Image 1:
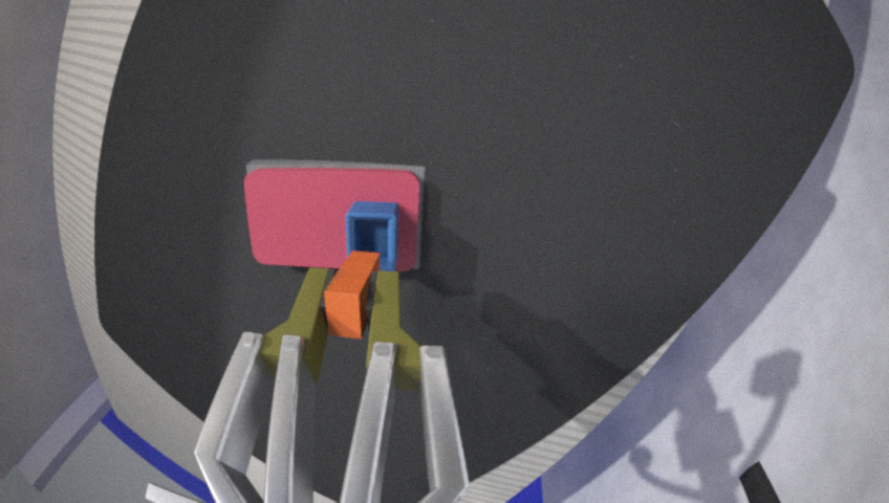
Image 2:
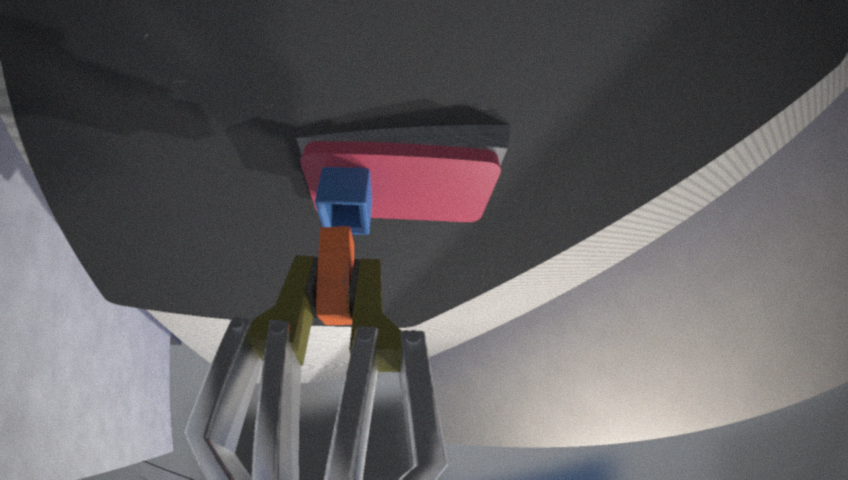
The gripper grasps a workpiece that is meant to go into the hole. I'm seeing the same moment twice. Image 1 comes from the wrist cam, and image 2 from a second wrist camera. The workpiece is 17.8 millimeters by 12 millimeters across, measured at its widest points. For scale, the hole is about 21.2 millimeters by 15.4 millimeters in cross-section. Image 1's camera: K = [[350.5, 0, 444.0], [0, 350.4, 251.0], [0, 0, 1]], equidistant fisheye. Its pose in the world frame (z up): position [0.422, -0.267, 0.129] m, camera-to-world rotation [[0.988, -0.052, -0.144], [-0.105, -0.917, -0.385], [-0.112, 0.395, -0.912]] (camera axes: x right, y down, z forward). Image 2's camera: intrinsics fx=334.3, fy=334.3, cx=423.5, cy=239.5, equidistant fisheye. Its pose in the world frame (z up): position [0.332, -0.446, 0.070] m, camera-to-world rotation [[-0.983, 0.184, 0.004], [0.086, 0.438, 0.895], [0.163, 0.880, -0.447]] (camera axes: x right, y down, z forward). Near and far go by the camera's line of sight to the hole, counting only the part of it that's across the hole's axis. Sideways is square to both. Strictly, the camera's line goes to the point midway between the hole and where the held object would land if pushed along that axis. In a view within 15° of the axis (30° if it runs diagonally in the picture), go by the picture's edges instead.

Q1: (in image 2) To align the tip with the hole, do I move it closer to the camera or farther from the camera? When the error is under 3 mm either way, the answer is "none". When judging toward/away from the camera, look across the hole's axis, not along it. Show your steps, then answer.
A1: Image 2: tip at [338, 236], hole at [343, 219]
Image 1: tip at [366, 271], hole at [370, 243]
Let g be the gap along the axis, d the offset away from image 2's camera, and s the offset to the right in image 2
s ≈ -1.3 mm
In image 2 it looks 7.5 mm out along the axis: 0.86 g + 0.5 d = 7.5
In image 1 it looks 11.7 mm out along the axis: 0.41 g - 0.9 d + 0.12 s = 11.7
Solving: g = 12.9 mm, d = -7.3 mm
So: farther
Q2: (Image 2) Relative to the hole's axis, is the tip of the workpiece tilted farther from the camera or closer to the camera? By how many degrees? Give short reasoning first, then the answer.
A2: Tip at [338, 236]
30 mm back along its center line: [336, 306]
If it were straight, that would be at [329, 305]
The difference has a component of 0.2 px farther from the camera
At about 0.69 px/mm, that's 0.2 / 0.69 = 0.3 mm
Its rear end leans asin(0.3 / 30) = 1° that way, so its tip points closer to the camera
So: closer, 1 degree
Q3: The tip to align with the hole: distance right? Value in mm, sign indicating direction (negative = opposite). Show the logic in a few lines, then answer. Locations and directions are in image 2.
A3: Tip at [338, 236], hole at [343, 219]
Gap along the axis ≈ 12.9 mm
Pushed straight in, it lands at [341, 210]
Its miss has a component of 2.8 px left
Scale that way ≈ 2.21 px/mm
Offset = 2.8 / 2.21 = 1.3 mm
So: 1.3
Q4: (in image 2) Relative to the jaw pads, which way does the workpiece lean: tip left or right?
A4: left
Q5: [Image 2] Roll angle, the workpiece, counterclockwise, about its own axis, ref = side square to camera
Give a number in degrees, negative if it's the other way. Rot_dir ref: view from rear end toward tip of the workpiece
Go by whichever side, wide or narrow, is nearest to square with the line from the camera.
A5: 9
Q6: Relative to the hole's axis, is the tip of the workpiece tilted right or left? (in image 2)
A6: left
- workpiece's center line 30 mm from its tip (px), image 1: [347, 307]
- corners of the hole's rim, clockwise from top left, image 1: [353, 220], [387, 222], [387, 265], [354, 264]
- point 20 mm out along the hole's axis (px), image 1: [363, 263]
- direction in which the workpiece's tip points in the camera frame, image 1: [0.03, -0.38, 0.93]
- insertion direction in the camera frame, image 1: [-0.05, -0.41, 0.91]
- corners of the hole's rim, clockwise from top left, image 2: [323, 206], [357, 207], [361, 231], [330, 230]
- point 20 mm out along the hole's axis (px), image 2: [338, 259]
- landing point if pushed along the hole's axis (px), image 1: [370, 258]
